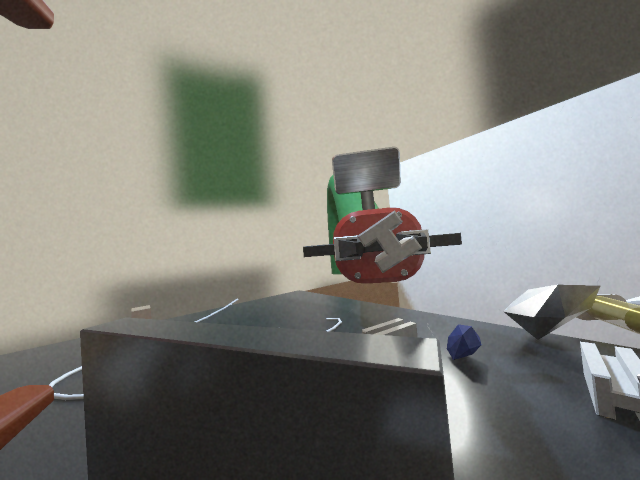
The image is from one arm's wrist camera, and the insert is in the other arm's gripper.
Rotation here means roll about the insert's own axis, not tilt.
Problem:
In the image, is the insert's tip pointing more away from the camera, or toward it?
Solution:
toward
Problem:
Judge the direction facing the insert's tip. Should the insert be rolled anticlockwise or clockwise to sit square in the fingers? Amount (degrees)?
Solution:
clockwise, 29°
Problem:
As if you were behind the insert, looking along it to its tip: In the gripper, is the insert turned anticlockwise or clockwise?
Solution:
clockwise
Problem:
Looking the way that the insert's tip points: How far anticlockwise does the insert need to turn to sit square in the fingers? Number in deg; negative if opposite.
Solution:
+29
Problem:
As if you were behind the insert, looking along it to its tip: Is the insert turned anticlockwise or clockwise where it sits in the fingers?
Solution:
clockwise
